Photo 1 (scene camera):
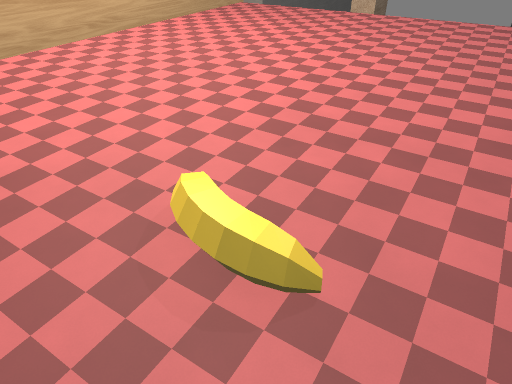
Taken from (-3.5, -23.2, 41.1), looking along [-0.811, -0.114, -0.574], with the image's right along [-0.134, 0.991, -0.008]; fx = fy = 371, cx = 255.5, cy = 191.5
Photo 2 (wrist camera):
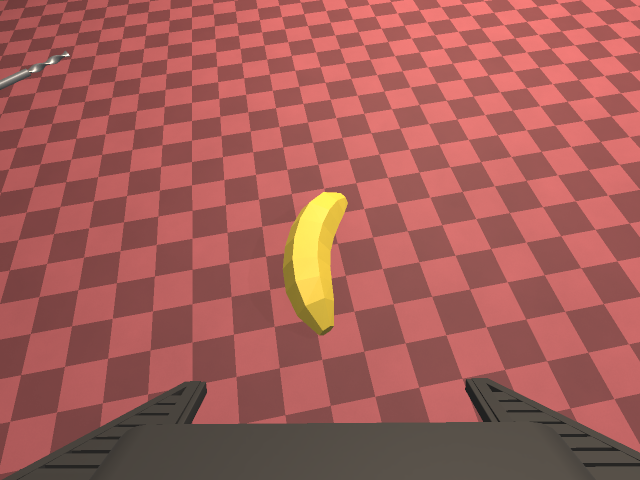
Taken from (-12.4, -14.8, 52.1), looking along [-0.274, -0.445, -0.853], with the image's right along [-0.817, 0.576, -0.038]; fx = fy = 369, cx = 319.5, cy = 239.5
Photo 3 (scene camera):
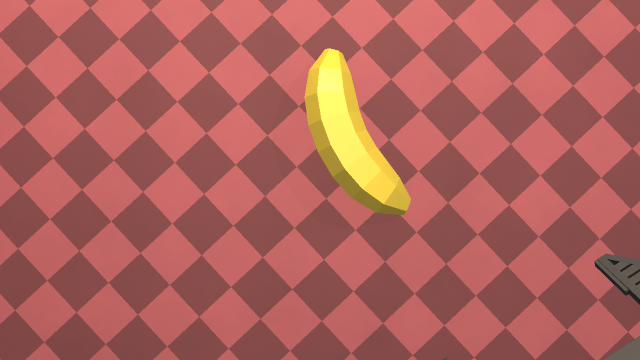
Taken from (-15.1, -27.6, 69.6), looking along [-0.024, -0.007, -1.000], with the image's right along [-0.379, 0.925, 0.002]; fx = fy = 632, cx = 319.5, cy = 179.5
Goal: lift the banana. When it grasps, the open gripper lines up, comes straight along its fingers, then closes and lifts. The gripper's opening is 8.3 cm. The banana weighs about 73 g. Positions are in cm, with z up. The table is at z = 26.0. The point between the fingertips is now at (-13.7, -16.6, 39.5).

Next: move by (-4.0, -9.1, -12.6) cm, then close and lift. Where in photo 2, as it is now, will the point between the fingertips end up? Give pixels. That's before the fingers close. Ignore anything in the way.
(307, 279)

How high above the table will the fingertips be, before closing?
0.9 cm

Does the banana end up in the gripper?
Yes.

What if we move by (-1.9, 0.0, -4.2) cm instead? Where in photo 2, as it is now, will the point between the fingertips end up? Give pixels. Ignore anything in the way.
(371, 375)

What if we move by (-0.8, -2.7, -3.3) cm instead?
(313, 335)
